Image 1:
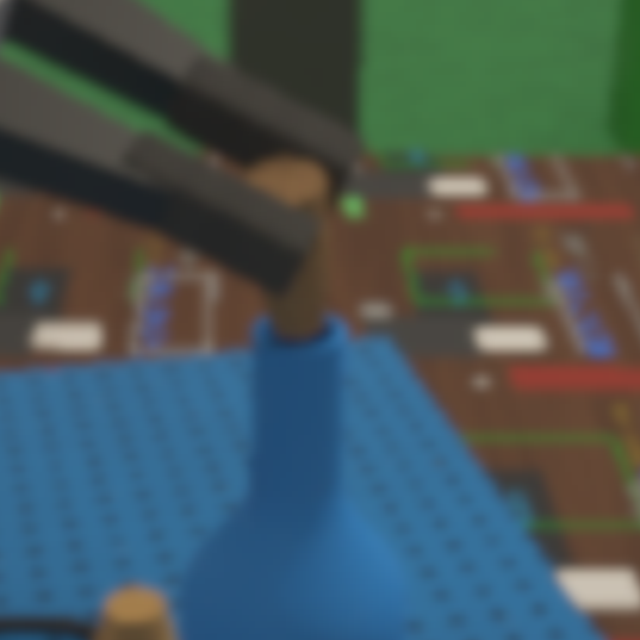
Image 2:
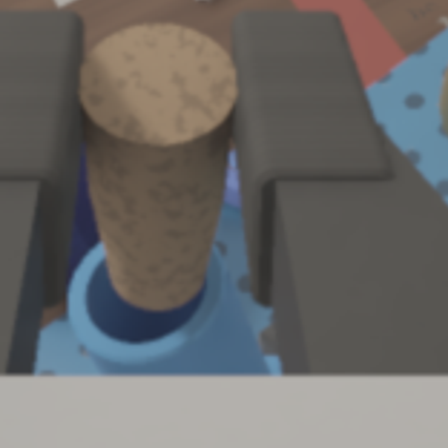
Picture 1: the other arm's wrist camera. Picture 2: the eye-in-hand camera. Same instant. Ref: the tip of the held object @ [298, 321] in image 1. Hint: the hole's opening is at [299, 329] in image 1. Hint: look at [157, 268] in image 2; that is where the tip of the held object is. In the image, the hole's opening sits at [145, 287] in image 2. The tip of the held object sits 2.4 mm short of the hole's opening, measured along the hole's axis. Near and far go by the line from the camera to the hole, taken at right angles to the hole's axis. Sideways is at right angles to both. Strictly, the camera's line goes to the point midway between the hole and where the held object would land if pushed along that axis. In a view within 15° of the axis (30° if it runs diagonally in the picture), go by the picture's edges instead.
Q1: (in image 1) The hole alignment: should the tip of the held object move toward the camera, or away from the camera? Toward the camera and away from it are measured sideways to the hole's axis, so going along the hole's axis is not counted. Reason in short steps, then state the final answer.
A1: Image 1: tip at [298, 321], hole at [299, 329]
Image 2: tip at [157, 268], hole at [145, 287]
Let g be the gap along the axis, d the offset away from image 1's camera, and s the offset to the right in image 1
s ≈ -0.2 mm
In image 1 it looks 1.3 mm out along the axis: 0.91 g + 0.42 d = 1.3
In image 2 it looks 2.0 mm across the axis (right is positive): -1.0 d + 0.06 s = 2.0
Solving: g = 2.4 mm, d = -2.0 mm
Answer: Away
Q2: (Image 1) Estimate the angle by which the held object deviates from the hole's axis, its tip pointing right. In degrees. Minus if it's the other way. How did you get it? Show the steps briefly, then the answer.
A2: Tip at [298, 321]
20 mm back along its center line: [287, 227]
If it were straight, that would be at [300, 213]
The difference has a component of 12.3 px left
At about 6.01 px/mm, that's 12.3 / 6.01 = 2.0 mm
Its tail end leans asin(2.0 / 20) = 6° that way, so its tip points right
Answer: +6
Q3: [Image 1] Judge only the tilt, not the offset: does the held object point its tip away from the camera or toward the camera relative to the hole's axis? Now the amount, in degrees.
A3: Away, 14 deg
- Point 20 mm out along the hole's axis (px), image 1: [301, 222]
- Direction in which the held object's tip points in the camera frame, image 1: [0.10, 0.76, 0.64]
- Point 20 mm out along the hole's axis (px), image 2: [86, 172]
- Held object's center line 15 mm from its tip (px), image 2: [157, 179]
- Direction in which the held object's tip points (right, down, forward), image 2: [0.00, 0.67, 0.75]
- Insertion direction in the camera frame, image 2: [0.27, 0.65, 0.71]
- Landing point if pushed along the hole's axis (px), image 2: [163, 280]
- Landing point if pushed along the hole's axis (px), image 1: [298, 334]
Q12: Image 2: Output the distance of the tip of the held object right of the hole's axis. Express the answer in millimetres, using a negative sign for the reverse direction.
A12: +2.0
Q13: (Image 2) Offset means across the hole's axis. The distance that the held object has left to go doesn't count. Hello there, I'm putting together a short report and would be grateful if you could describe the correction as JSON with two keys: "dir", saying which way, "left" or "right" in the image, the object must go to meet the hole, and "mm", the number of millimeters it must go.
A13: {"dir": "left", "mm": 2.0}
